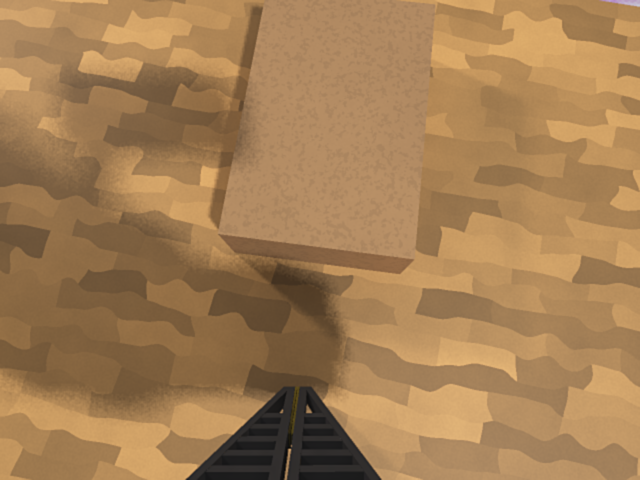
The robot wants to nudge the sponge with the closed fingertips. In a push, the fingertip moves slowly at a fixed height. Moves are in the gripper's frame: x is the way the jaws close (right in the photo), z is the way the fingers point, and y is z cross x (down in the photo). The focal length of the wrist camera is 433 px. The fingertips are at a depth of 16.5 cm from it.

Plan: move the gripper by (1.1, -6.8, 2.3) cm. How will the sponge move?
It slides along with almost no turn.
